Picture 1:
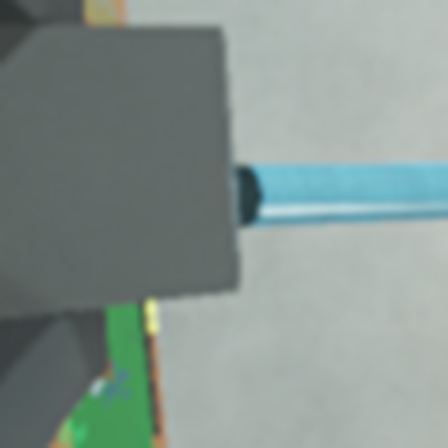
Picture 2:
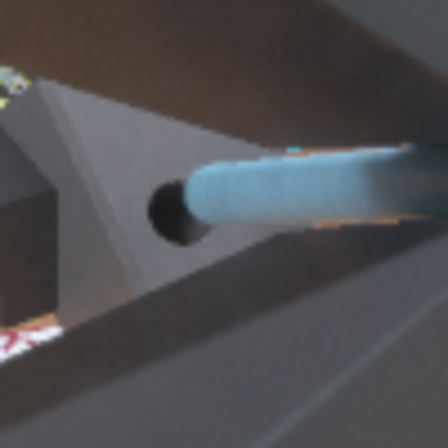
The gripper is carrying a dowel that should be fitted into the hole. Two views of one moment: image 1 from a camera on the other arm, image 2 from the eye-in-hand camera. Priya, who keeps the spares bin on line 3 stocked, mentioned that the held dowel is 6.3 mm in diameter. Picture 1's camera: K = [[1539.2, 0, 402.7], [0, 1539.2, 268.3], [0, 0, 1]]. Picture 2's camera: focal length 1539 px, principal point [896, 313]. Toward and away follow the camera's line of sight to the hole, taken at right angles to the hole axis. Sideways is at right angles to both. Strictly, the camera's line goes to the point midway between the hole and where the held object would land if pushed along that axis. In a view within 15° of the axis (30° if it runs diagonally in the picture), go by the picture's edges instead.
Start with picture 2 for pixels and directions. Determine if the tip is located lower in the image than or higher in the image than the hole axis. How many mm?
0 mm

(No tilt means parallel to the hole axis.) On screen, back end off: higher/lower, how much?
Lower, 9°

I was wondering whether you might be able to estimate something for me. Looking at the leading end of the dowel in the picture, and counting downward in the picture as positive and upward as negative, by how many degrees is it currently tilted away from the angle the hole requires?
-9°
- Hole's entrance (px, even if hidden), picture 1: [148, 200]
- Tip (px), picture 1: [242, 195]
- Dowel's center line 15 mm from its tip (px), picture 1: [356, 193]
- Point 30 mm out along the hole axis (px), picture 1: [410, 181]
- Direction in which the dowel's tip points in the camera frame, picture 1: [-0.71, 0.05, -0.70]
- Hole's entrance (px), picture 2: [182, 213]
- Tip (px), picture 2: [215, 194]
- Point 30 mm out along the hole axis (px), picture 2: [303, 156]
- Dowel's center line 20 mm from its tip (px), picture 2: [304, 189]
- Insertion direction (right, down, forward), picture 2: [-0.71, 0.14, 0.69]
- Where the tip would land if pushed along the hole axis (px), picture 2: [179, 212]
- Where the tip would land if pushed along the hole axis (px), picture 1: [150, 202]
